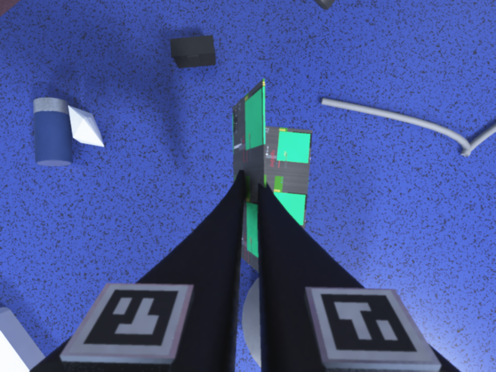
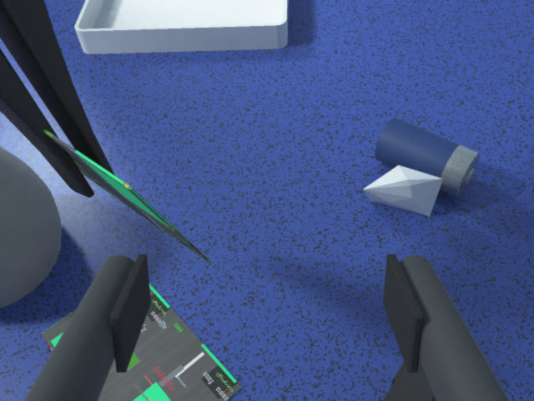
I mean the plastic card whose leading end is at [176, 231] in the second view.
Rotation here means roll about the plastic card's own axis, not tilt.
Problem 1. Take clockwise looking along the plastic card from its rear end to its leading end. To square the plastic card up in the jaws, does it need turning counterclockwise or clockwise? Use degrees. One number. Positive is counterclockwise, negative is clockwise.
17
